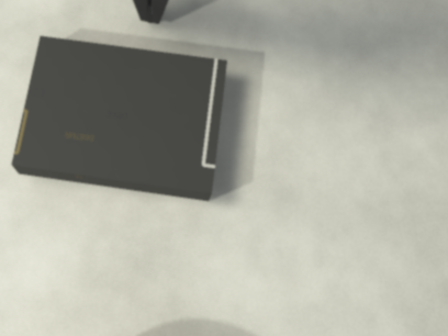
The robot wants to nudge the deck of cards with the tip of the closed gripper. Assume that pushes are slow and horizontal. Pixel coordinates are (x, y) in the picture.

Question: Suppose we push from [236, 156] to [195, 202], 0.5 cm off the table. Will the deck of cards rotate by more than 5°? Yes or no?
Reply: Yes
